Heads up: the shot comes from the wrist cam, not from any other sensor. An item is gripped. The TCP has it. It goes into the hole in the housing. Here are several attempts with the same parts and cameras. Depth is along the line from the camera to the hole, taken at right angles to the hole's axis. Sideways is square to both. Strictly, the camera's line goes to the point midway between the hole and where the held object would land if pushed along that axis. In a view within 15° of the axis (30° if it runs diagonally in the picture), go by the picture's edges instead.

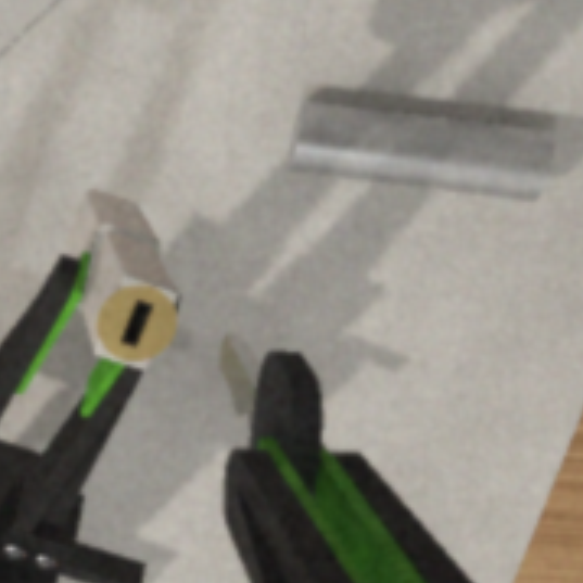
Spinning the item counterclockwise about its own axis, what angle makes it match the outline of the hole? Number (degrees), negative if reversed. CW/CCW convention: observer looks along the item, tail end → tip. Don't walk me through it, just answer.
-17

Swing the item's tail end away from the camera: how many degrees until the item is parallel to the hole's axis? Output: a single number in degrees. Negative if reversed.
1

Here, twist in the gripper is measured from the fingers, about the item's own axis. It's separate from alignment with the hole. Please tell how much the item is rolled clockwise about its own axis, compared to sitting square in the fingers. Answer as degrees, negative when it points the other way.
0

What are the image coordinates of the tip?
(228, 351)

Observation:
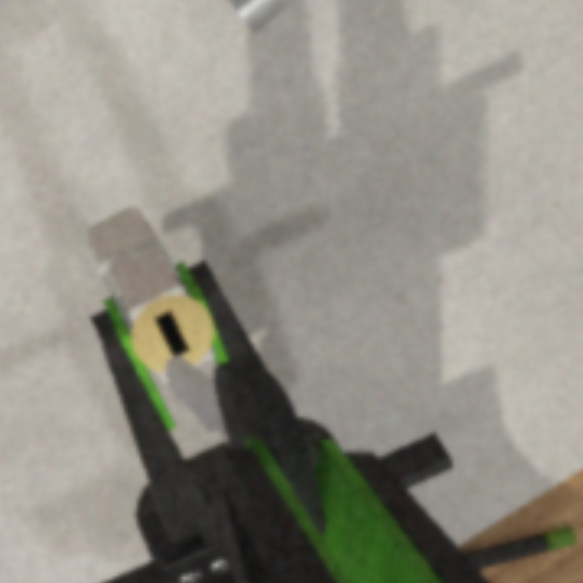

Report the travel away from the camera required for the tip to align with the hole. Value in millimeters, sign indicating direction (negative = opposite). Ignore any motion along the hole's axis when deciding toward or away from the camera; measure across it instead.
0

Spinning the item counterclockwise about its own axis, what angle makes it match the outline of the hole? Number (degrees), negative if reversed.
10

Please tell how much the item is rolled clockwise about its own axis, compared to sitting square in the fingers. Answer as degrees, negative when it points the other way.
-20

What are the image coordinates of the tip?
(174, 374)

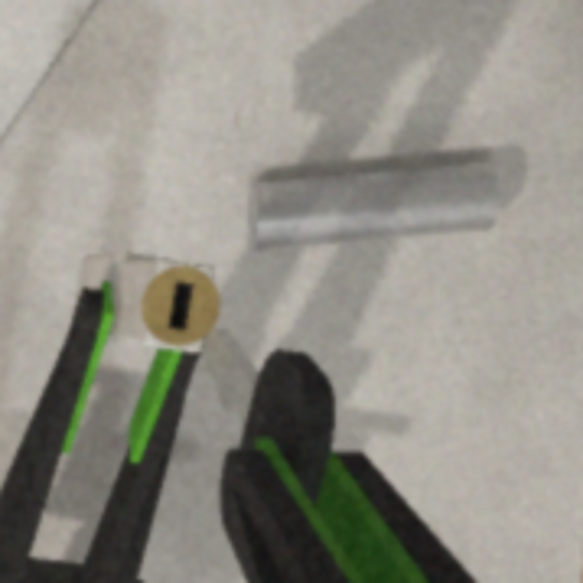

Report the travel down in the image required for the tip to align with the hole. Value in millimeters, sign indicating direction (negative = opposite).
-5

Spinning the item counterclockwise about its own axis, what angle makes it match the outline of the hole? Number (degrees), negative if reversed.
0

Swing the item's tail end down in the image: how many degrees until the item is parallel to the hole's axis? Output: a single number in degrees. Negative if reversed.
-14

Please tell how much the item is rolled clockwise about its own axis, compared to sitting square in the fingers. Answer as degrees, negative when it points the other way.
7

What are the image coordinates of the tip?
(211, 345)

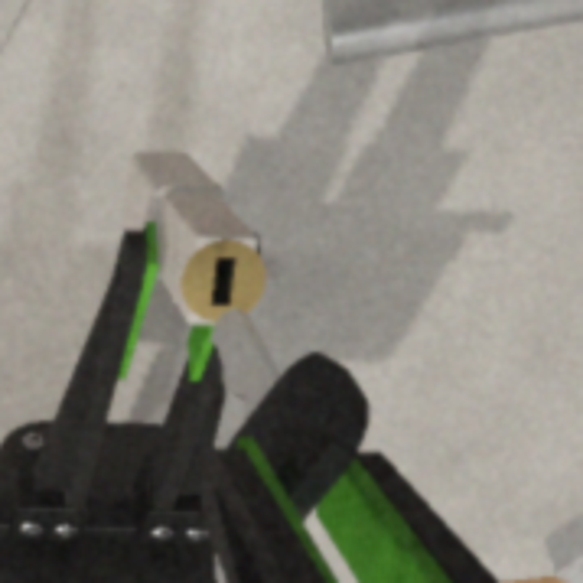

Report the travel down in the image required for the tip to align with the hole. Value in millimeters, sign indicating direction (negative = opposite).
-3

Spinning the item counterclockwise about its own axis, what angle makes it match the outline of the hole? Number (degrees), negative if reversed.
28

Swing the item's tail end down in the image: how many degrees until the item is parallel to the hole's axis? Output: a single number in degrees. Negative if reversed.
-4

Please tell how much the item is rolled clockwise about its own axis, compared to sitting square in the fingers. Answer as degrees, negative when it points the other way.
28

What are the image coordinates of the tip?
(224, 323)

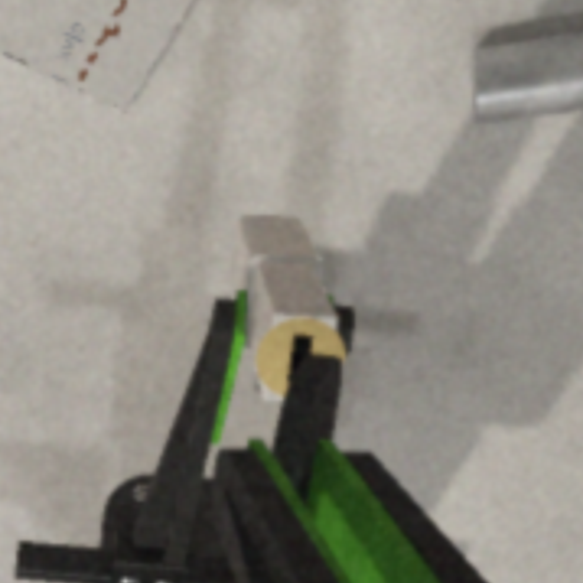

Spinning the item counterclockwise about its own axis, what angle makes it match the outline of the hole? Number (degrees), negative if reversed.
0

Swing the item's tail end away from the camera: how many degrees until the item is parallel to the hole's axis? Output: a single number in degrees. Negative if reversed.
9

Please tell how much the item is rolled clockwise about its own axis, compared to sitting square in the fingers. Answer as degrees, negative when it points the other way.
0

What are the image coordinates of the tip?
(362, 365)

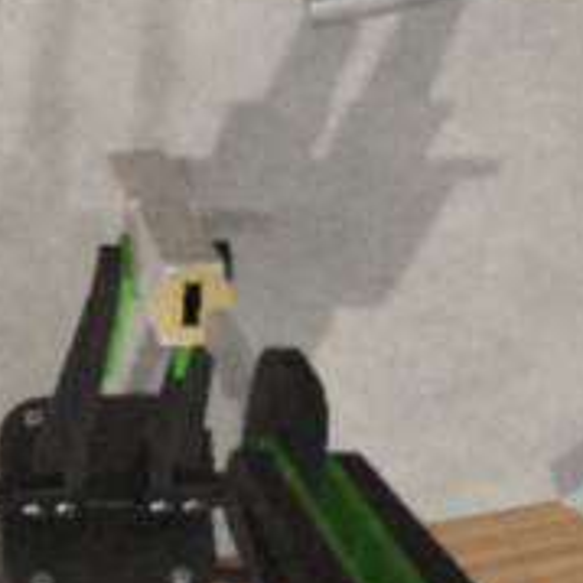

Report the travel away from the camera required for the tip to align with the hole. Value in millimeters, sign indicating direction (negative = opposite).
4

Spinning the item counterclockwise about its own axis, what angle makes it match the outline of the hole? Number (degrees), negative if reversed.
5

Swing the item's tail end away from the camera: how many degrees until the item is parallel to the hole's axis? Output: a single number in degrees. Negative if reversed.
0

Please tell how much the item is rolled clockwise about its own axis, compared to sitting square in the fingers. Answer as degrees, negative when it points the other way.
2

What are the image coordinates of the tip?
(212, 323)

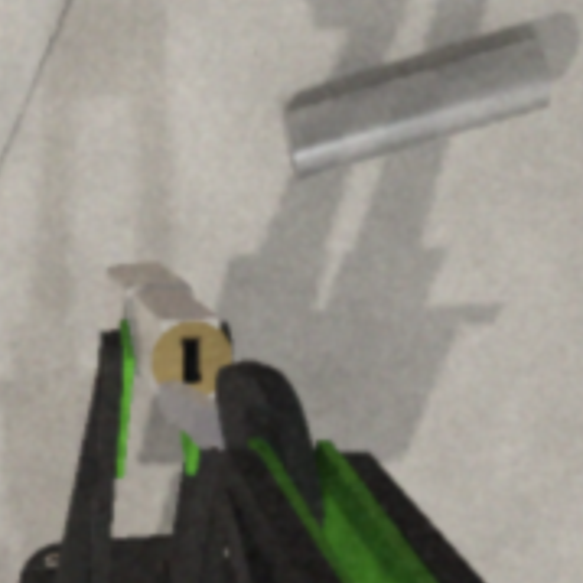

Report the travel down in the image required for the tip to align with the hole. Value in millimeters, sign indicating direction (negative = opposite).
-3

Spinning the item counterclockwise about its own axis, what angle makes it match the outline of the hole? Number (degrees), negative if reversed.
-9

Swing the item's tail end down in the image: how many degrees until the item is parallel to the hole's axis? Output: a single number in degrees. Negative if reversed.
3

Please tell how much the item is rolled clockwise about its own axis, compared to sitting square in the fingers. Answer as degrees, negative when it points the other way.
-16

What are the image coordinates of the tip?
(165, 400)

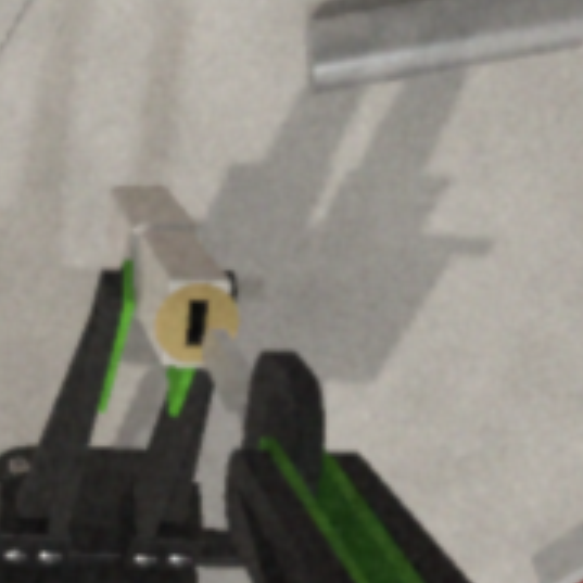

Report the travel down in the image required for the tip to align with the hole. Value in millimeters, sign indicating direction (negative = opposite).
0

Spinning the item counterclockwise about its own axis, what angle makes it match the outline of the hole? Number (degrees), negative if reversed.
0

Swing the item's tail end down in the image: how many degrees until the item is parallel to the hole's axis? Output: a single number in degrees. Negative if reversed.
0

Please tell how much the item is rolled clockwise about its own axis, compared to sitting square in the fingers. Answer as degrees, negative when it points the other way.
0

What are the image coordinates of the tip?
(210, 345)
